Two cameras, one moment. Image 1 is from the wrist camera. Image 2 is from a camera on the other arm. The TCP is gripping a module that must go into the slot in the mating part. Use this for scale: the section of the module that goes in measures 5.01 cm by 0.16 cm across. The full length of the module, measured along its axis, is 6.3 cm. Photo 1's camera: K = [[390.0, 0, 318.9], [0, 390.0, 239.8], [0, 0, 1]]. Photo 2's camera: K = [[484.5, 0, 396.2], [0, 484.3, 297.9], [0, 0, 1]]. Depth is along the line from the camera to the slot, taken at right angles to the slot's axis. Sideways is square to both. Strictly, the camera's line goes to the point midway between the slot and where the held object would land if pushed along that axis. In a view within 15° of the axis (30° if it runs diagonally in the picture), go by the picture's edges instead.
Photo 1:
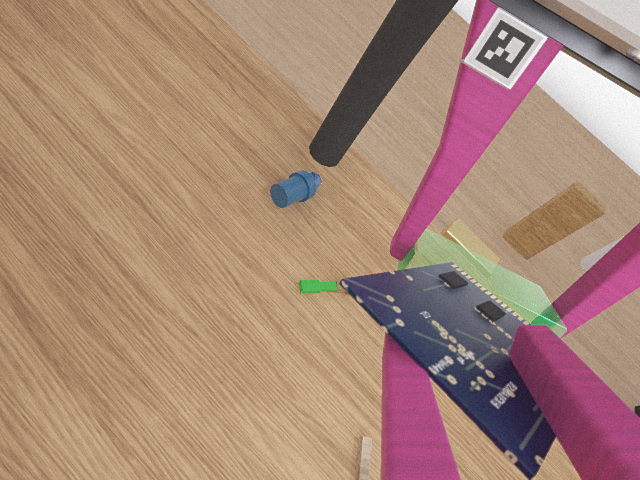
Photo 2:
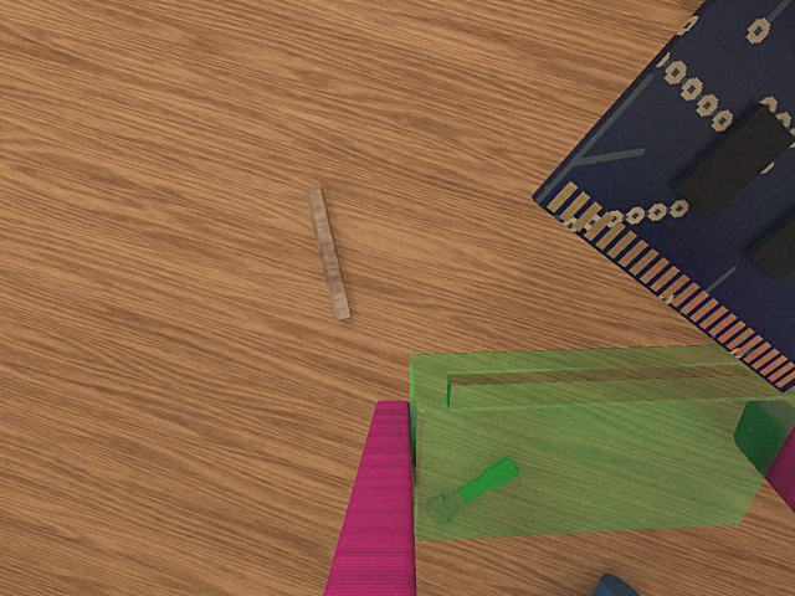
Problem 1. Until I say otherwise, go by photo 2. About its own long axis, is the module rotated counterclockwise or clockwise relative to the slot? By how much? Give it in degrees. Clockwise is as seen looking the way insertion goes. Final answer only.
Clockwise, 1°
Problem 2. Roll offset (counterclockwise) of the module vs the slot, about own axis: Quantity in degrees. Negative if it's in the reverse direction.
-1
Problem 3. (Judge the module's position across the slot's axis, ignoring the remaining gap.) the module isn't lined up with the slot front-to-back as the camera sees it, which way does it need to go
back, away from the camera
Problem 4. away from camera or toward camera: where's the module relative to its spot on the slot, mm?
toward camera, 9.5 mm
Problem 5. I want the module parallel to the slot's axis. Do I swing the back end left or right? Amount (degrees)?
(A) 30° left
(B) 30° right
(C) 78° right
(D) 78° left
A
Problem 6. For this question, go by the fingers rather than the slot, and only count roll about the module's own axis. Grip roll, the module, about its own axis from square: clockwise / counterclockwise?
Clockwise
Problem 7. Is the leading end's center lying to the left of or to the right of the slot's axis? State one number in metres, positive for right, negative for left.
0.0066
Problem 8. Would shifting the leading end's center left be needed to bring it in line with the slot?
Yes
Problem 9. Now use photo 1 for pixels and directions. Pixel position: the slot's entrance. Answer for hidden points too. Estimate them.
(480, 305)
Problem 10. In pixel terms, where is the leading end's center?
(512, 312)
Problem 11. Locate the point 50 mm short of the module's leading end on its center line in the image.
(447, 348)
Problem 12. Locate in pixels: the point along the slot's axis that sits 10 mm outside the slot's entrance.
(485, 320)
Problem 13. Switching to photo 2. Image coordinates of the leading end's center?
(671, 307)
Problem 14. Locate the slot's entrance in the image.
(600, 373)
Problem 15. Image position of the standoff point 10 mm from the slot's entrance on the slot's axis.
(613, 323)
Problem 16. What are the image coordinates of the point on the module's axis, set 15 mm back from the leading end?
(777, 217)
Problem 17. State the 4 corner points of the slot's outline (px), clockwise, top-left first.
(448, 373), (739, 363), (751, 373), (451, 384)
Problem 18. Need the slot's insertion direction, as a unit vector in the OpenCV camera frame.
[0.00, 0.87, 0.50]
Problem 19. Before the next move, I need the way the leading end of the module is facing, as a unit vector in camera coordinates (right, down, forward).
[-0.59, 0.70, 0.41]
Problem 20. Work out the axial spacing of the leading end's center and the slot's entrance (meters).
0.0200 m
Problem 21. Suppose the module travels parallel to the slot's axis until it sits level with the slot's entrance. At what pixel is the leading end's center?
(633, 422)
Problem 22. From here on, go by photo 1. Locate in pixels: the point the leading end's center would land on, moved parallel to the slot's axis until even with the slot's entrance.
(499, 282)
